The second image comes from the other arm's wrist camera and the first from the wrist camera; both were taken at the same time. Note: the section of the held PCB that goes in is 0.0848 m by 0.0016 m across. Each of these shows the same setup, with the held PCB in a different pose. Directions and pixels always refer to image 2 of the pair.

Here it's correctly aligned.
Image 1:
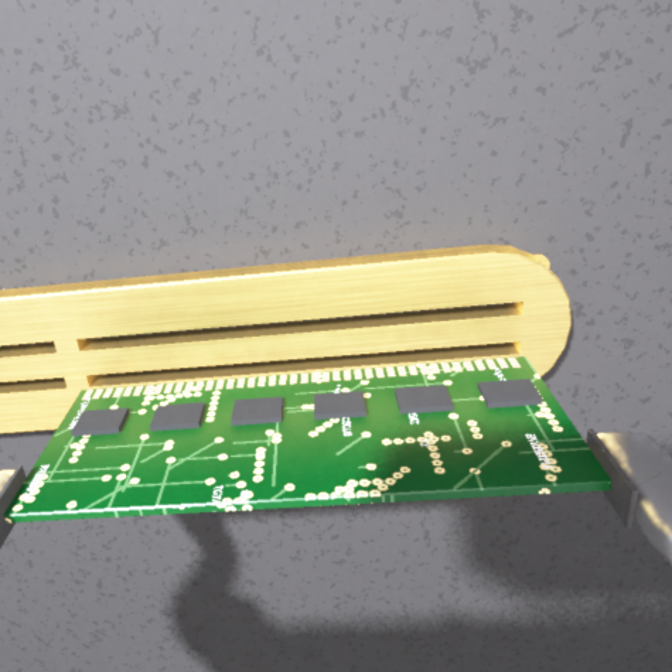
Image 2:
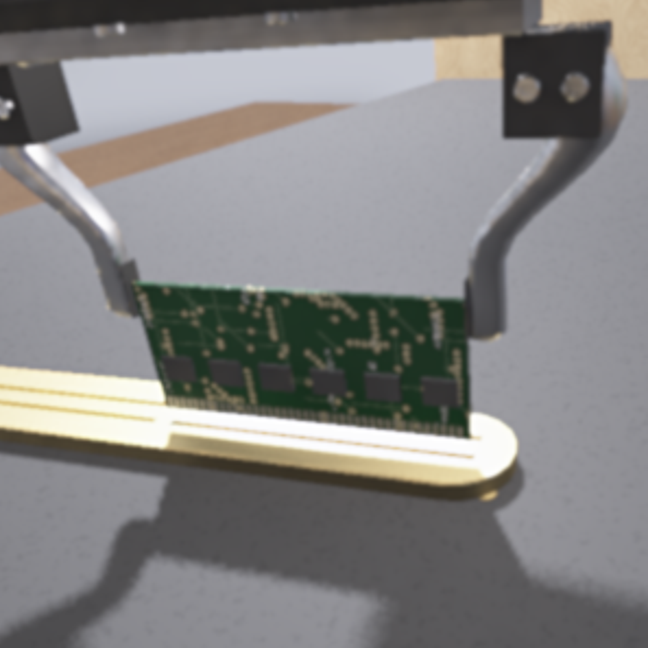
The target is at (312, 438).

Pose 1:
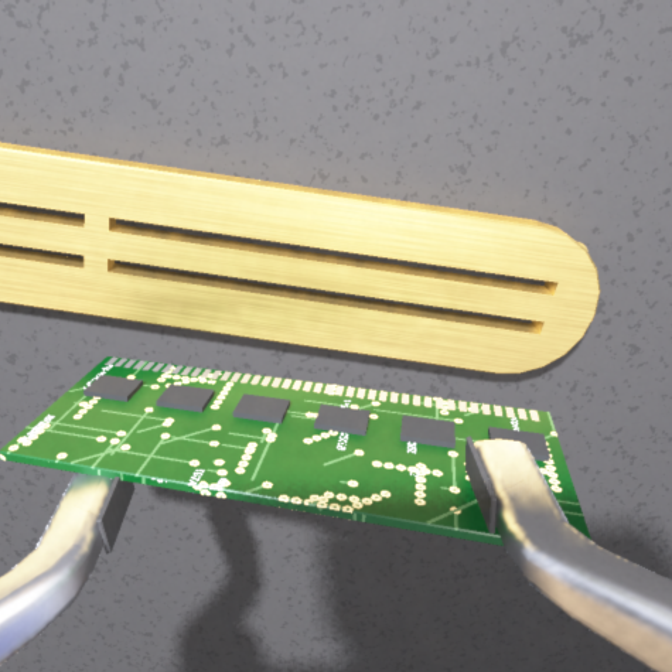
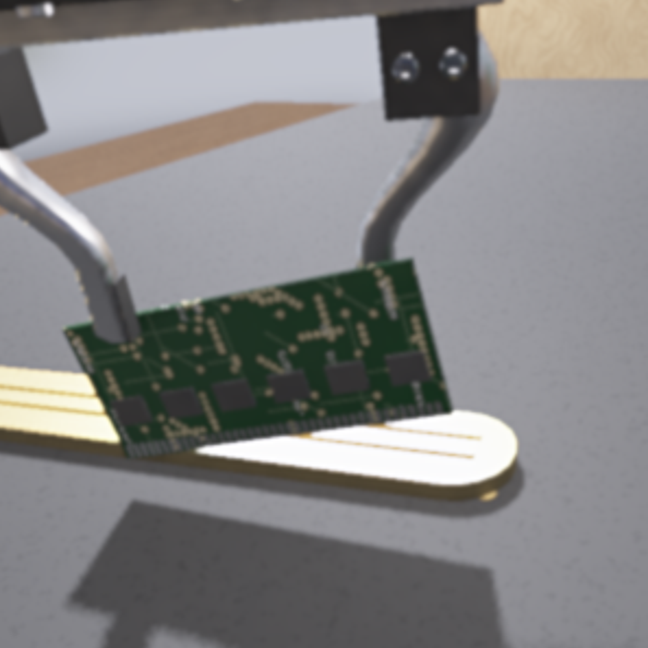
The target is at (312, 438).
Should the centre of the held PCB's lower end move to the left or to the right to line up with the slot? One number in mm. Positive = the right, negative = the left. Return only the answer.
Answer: 7.7
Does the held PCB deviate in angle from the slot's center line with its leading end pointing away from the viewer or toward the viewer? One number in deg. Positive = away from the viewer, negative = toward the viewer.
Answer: -6
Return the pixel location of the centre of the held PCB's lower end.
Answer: (280, 437)
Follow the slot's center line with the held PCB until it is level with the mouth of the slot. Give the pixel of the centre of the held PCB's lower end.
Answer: (286, 471)

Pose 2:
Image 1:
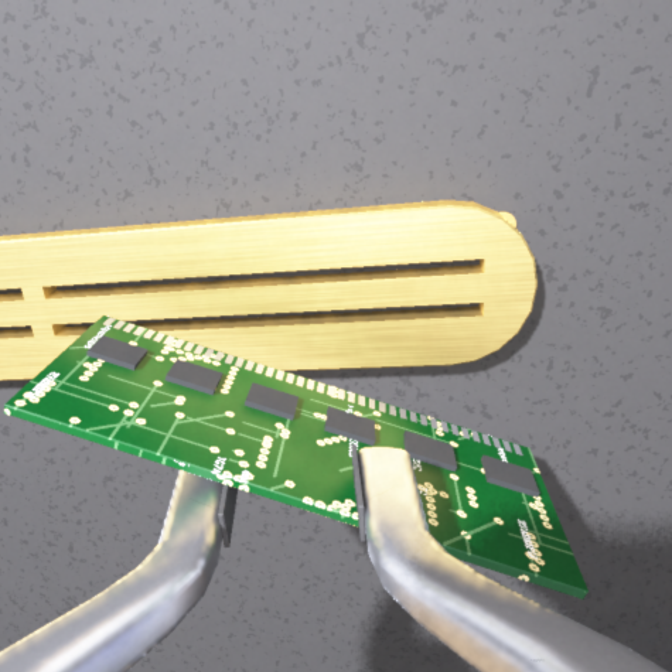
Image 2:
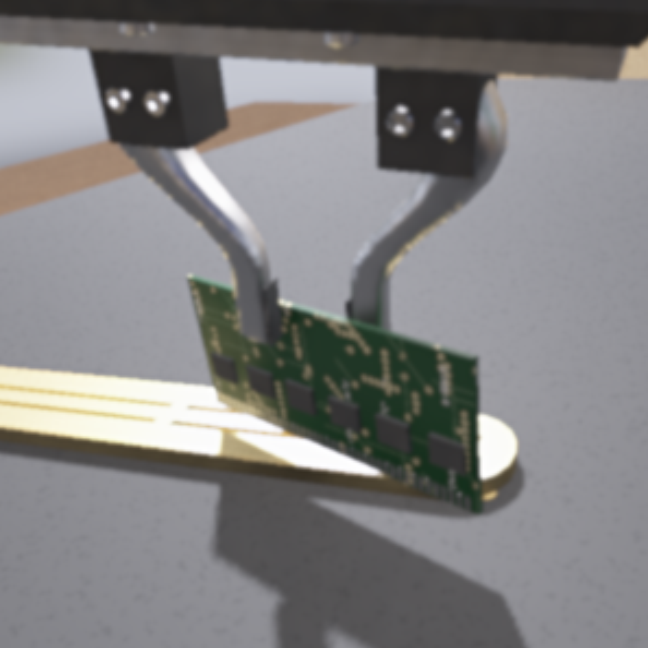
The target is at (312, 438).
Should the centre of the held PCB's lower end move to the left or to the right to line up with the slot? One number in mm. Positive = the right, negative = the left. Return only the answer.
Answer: -4.3
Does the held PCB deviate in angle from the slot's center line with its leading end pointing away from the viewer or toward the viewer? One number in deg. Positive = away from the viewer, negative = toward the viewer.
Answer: 0
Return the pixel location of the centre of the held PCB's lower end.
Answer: (332, 450)
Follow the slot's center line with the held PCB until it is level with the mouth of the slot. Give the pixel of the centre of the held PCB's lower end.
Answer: (335, 469)

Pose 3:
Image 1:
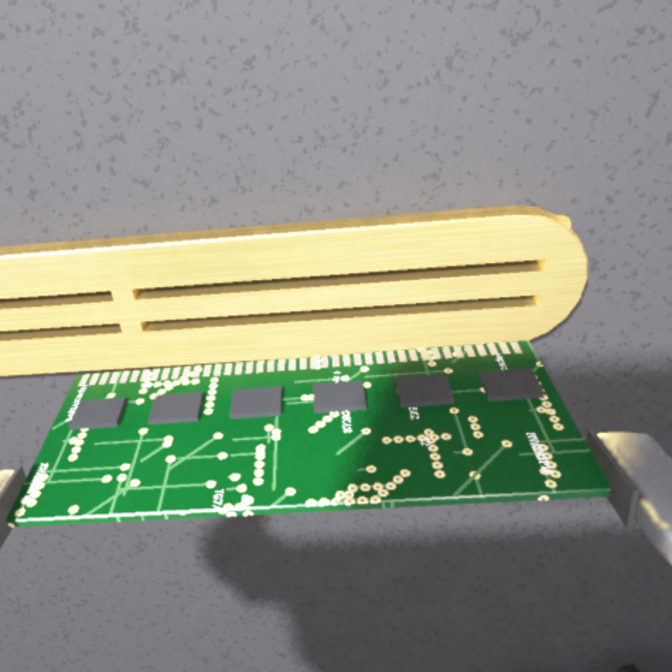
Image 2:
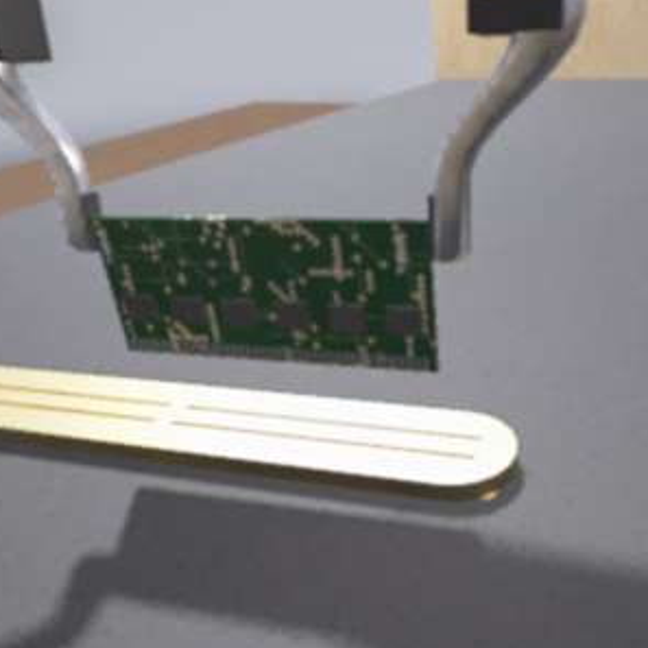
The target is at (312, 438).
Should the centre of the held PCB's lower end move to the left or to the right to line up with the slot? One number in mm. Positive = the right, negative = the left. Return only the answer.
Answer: 5.9
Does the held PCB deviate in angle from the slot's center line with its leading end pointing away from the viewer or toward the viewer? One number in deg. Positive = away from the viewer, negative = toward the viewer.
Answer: 0
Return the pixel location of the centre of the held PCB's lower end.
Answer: (274, 360)
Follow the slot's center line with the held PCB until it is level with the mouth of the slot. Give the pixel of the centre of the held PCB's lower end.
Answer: (287, 429)

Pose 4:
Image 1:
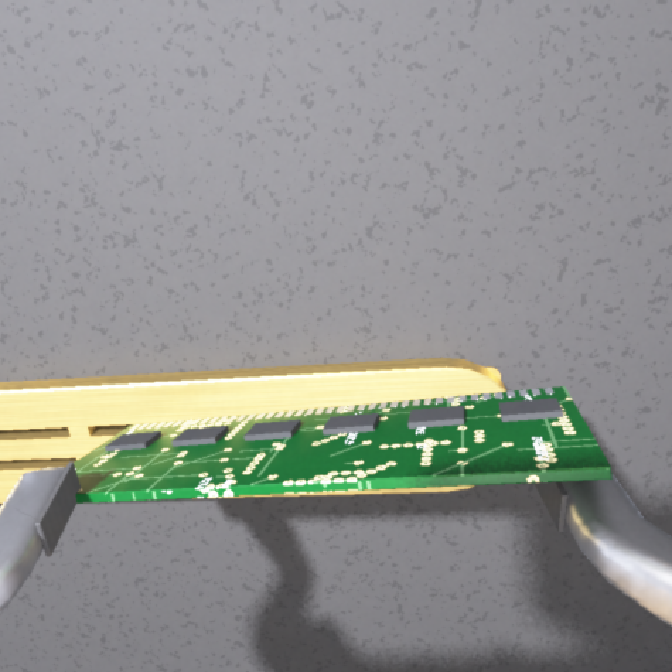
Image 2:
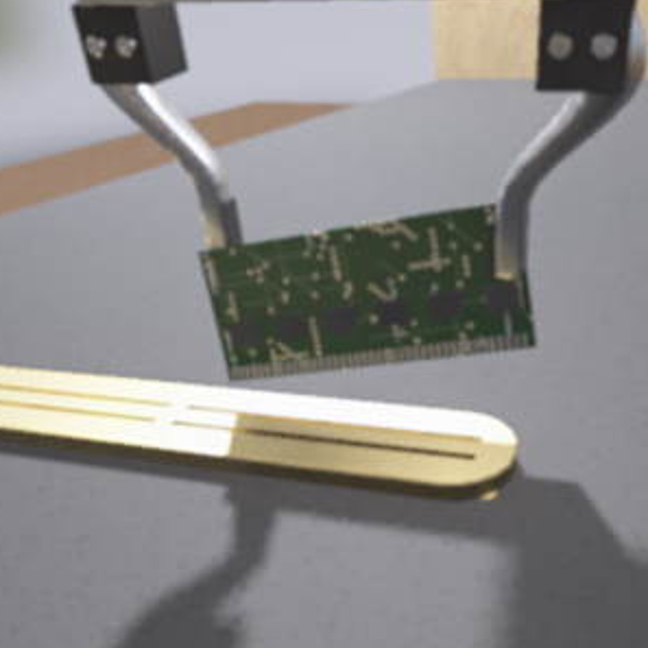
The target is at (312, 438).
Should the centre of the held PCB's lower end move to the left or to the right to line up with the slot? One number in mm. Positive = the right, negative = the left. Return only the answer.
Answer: -18.9
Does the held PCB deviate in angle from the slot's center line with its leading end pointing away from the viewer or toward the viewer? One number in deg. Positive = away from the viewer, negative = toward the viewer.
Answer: -15
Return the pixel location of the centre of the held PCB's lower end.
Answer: (375, 365)
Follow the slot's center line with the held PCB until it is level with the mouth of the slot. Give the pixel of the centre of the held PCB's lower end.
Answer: (380, 407)

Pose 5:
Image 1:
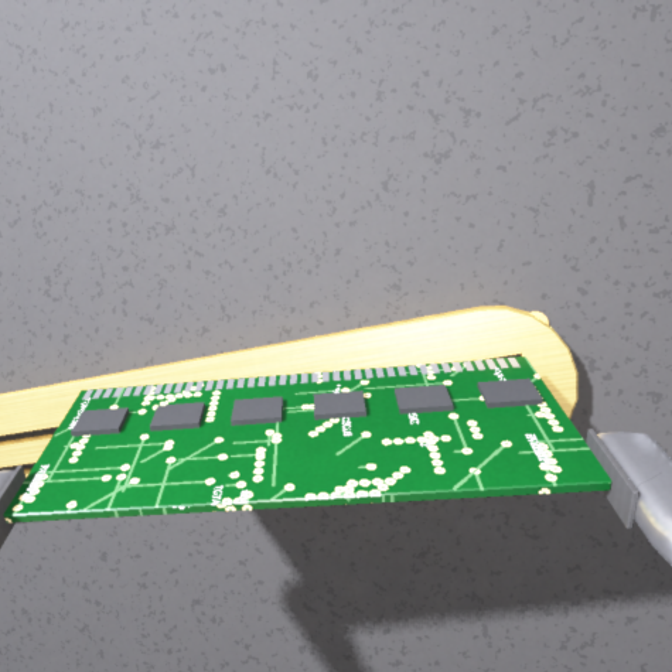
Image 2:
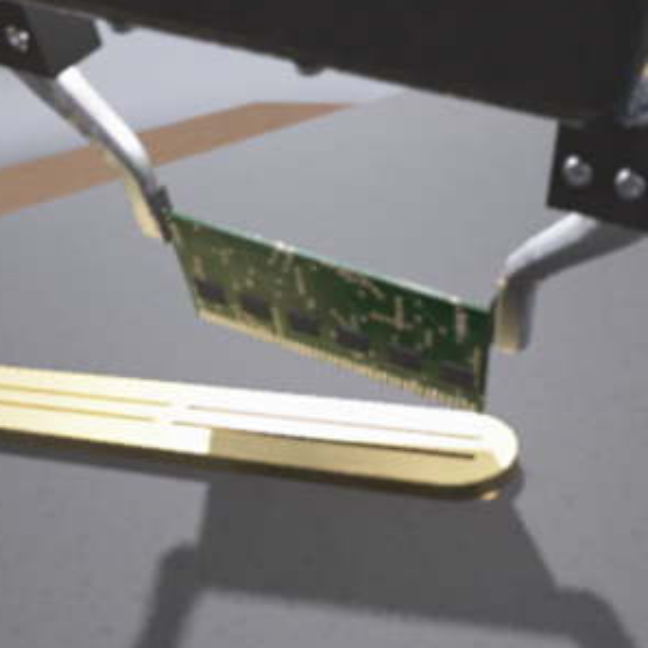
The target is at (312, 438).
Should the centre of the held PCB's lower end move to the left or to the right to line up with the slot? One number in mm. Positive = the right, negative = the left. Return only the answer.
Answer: -8.3
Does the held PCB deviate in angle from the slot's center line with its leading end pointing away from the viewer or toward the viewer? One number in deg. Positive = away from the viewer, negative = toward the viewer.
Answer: 22
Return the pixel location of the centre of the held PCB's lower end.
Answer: (332, 362)
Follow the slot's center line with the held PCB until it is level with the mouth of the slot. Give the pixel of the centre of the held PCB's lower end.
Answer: (339, 410)
